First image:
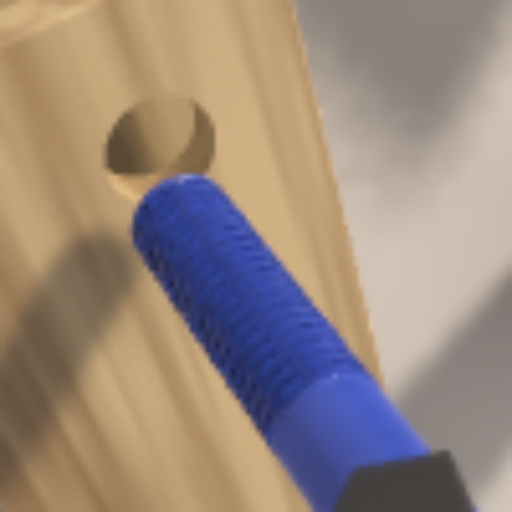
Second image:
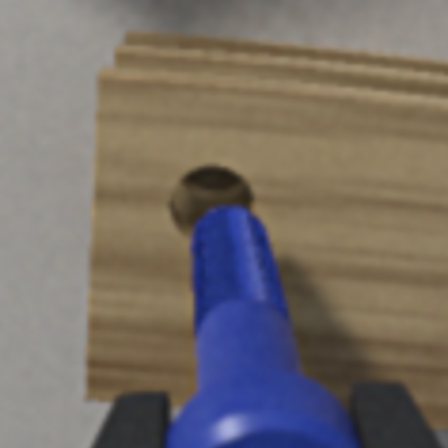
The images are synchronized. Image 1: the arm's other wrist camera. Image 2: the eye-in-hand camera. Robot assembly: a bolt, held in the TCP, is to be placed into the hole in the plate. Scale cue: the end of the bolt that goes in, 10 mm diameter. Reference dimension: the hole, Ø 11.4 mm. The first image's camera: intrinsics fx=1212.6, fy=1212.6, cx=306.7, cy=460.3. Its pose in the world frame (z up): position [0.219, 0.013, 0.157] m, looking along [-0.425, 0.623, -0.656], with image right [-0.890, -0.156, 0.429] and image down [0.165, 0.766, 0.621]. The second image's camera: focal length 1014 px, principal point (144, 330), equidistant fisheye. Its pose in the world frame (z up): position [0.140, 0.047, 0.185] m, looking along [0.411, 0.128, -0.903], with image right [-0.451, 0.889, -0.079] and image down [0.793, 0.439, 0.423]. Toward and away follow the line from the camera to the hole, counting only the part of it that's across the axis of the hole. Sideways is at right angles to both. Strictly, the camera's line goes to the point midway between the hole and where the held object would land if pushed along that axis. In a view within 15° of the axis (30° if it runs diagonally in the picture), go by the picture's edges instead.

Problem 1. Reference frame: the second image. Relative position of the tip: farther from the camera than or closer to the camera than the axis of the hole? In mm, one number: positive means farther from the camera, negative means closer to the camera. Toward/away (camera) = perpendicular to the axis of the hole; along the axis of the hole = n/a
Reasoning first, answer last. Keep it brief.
The second image: tip at (229, 241), hole at (212, 206)
The first image: tip at (178, 218), hole at (161, 151)
Let g be the gap along the axis, d the offset away from the second image's camera, and s the offset to the right in the second image
s ≈ 2.3 mm
In the second image it looks 4.3 mm out along the axis: 0.31 g + 0.95 d - 0.03 s = 4.3
In the first image it looks 5.7 mm out along the axis: 0.55 g - 0.17 d + 0.82 s = 5.7
Solving: g = 7.6 mm, d = 2.1 mm
Answer: 2.1
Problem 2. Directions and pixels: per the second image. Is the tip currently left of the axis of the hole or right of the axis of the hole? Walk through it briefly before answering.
Tip at (229, 241), hole at (212, 206)
Gap along the axis ≈ 7.6 mm
Pushed straight in, it lands at (229, 222)
Its miss has a component of 17.5 px right
Scale that way ≈ 7.52 px/mm
Offset = 17.5 / 7.52 = 2.3 mm
Answer: Right
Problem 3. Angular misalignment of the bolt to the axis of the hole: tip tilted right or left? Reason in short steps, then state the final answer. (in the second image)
Tip at (229, 241)
30 mm back along its center line: (244, 343)
If it were straight, that would be at (228, 345)
The difference has a component of 15.9 px right
At about 10.08 px/mm, that's 15.9 / 10.08 = 1.6 mm
Its tail end leans asin(1.6 / 30) = 3° that way, so its tip points left
Answer: Left
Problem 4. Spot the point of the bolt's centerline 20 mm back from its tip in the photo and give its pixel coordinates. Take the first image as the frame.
(271, 345)
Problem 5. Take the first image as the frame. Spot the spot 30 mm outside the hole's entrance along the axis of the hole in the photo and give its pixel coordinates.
(292, 321)
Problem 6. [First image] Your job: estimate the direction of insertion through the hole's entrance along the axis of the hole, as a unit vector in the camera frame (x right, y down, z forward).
[-0.43, -0.62, 0.66]
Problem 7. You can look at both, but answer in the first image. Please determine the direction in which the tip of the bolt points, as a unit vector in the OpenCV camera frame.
[-0.45, -0.65, 0.62]
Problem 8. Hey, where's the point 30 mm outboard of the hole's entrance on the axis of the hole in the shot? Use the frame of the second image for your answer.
(207, 294)
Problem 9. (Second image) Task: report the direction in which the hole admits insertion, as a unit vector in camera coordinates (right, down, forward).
[0.08, -0.42, 0.90]
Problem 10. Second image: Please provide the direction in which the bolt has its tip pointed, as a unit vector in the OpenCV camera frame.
[0.03, -0.42, 0.91]
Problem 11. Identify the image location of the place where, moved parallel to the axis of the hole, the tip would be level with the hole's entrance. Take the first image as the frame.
(150, 180)
